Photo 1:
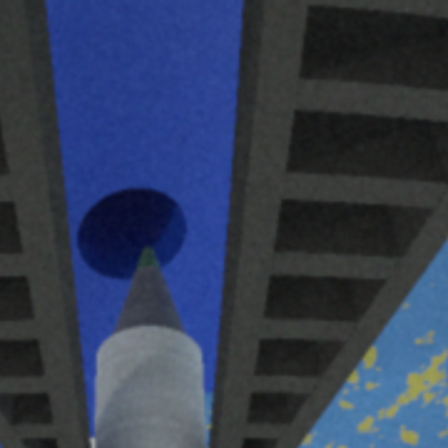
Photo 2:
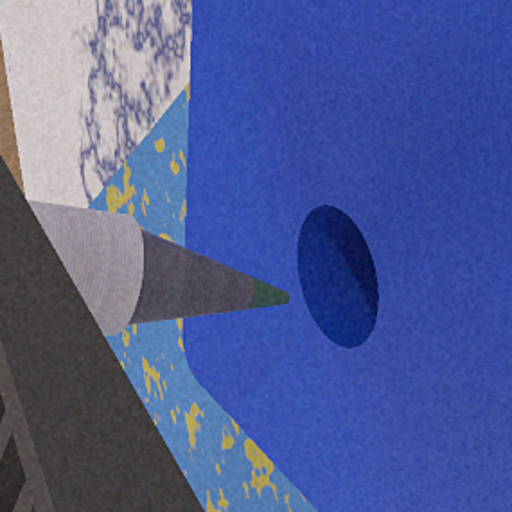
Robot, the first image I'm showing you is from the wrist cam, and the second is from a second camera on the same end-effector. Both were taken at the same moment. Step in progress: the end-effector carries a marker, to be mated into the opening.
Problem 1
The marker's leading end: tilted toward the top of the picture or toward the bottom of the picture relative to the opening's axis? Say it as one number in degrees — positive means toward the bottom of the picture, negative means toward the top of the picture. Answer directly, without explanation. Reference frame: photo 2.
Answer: 16

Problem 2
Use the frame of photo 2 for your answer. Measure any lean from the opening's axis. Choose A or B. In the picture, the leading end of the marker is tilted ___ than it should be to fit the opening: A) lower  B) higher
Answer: A
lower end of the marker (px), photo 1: [148, 250]
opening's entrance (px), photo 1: [132, 234]
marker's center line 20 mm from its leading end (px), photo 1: [149, 354]
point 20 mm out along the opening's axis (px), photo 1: [163, 310]
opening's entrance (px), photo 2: [335, 276]
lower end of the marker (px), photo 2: [286, 298]
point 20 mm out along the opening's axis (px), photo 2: [178, 302]
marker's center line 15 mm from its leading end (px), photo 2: [167, 281]
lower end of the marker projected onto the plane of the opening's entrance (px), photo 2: [338, 289]
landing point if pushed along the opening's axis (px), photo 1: [138, 227]
